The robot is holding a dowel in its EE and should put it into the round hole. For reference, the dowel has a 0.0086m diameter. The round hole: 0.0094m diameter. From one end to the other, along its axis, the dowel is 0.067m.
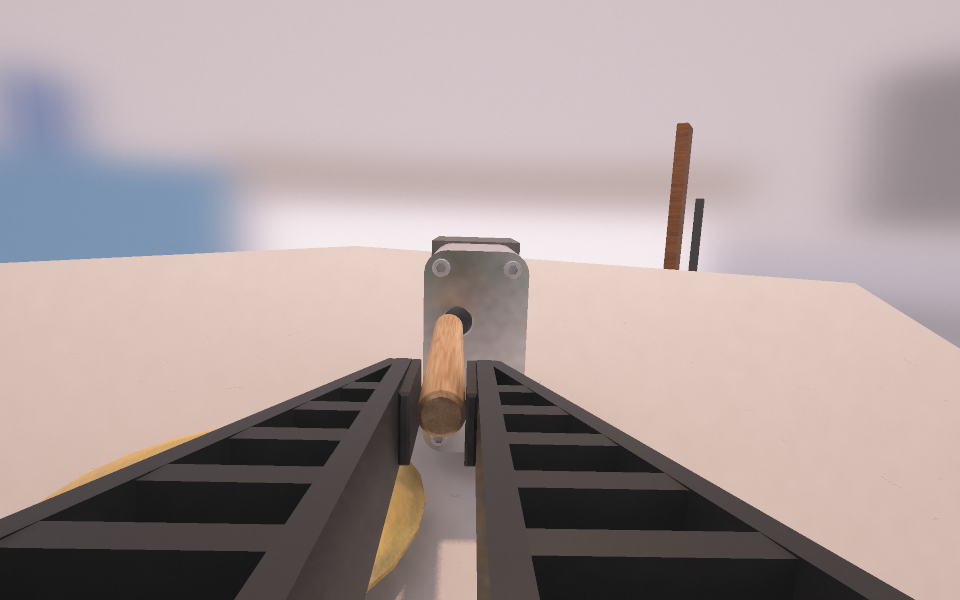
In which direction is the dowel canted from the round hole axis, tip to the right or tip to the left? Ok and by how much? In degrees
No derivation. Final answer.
left, 1°
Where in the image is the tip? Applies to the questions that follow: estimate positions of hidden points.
(448, 327)
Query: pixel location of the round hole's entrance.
(457, 321)
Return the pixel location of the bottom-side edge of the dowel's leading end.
(448, 337)
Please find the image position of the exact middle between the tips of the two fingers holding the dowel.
(443, 389)
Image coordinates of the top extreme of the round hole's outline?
(457, 307)
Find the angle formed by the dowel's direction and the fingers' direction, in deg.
1°
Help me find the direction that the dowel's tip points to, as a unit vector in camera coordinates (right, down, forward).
[-0.04, -0.17, 0.98]
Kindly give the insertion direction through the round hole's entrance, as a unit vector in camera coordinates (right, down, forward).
[-0.02, -0.17, 0.99]
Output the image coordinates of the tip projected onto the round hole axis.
(457, 327)
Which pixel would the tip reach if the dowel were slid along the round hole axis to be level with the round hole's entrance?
(449, 321)
